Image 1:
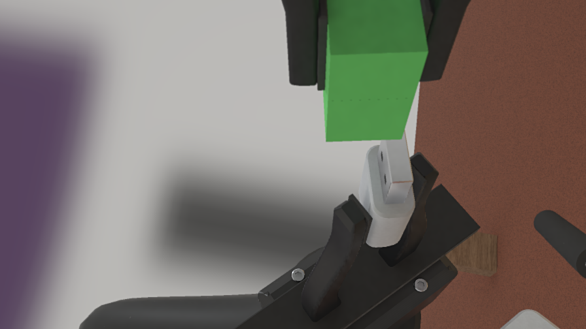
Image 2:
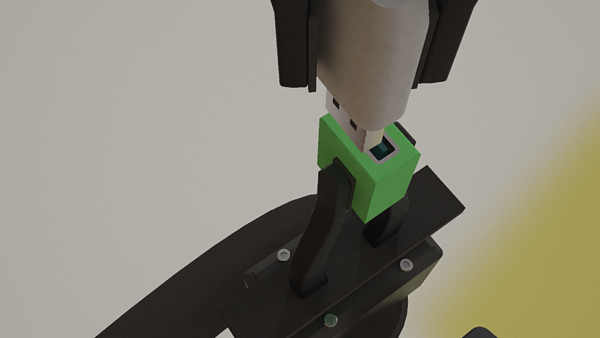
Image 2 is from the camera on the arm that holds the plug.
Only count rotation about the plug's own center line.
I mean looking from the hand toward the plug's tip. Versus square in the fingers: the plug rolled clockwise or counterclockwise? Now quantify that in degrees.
Counterclockwise, 31°
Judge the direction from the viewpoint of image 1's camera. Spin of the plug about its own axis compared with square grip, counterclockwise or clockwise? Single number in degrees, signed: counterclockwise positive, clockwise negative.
-31
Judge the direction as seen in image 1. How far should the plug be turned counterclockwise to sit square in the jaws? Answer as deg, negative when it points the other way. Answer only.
31
